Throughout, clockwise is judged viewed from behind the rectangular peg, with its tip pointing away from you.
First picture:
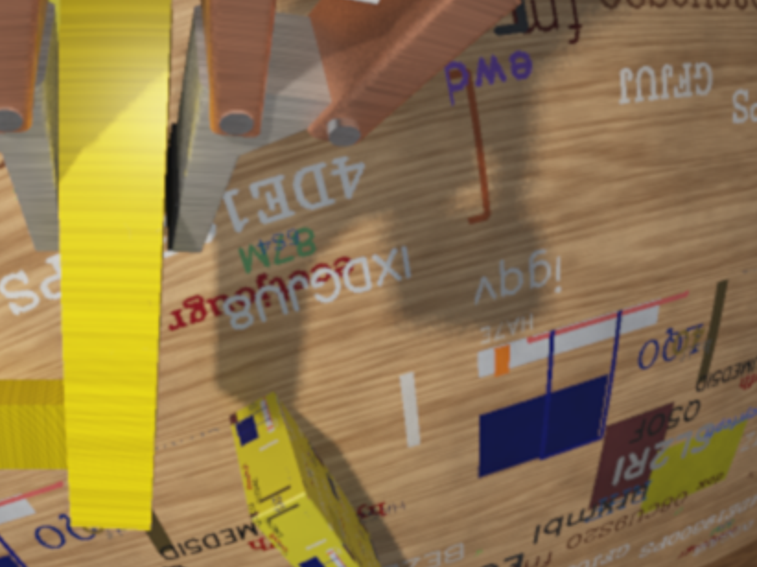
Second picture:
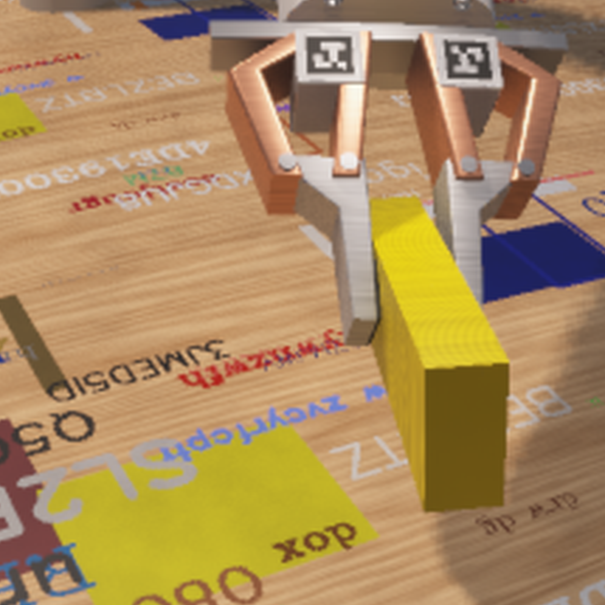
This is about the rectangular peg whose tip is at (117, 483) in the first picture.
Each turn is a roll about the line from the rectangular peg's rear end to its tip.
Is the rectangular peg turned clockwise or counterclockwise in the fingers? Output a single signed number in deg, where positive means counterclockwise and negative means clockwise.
-5
